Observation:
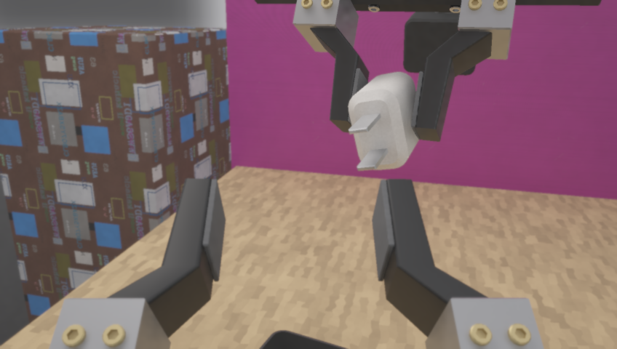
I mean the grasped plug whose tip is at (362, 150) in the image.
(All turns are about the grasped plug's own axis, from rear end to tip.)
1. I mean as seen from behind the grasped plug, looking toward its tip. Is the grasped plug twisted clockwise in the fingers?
Yes
